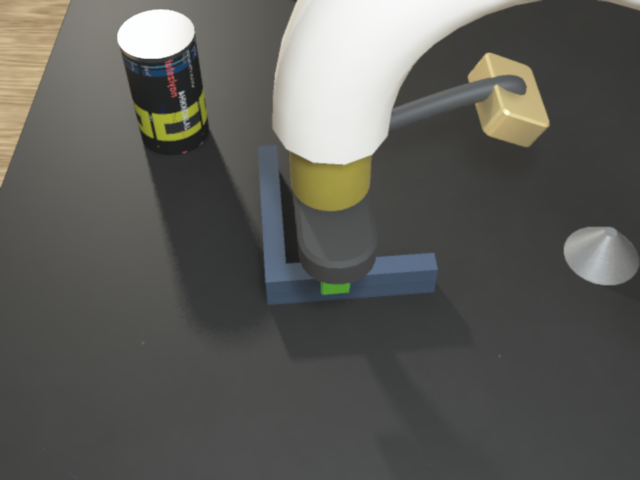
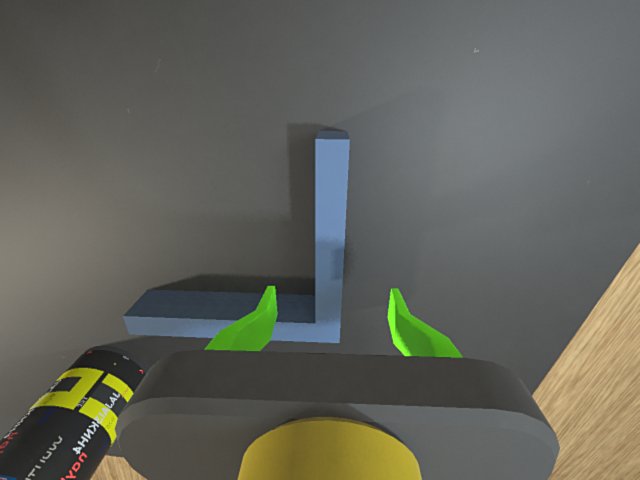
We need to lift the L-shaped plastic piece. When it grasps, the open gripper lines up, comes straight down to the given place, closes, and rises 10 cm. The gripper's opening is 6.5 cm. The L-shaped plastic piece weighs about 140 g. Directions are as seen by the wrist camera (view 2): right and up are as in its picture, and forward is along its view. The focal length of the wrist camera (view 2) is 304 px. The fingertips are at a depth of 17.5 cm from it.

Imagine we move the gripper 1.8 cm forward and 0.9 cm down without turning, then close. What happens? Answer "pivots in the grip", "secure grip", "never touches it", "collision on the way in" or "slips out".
never touches it
